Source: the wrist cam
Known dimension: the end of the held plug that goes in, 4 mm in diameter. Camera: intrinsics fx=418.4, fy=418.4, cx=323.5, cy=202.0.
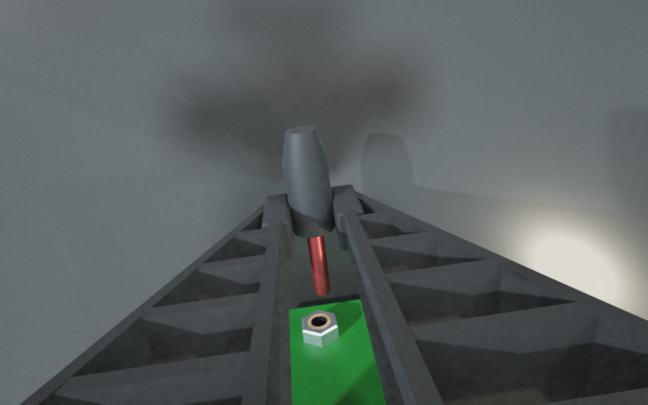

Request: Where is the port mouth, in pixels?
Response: [319, 321]
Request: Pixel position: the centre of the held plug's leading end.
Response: [323, 292]
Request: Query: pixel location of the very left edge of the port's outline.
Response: [311, 322]
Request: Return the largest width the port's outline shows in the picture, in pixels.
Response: 16
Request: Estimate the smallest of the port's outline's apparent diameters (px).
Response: 11
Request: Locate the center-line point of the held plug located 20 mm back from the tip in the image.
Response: [313, 219]
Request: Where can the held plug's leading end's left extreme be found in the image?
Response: [317, 293]
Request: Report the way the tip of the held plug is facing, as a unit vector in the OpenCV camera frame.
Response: [0.11, 0.91, 0.39]
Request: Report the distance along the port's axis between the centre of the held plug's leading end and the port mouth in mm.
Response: 8.9 mm
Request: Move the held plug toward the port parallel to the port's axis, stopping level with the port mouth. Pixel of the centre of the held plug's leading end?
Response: [327, 321]
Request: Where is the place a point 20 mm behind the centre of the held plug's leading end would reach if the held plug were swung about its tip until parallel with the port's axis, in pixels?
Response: [313, 219]
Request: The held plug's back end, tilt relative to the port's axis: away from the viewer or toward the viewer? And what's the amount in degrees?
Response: 0.0°
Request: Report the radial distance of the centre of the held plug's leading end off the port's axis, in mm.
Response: 2.1
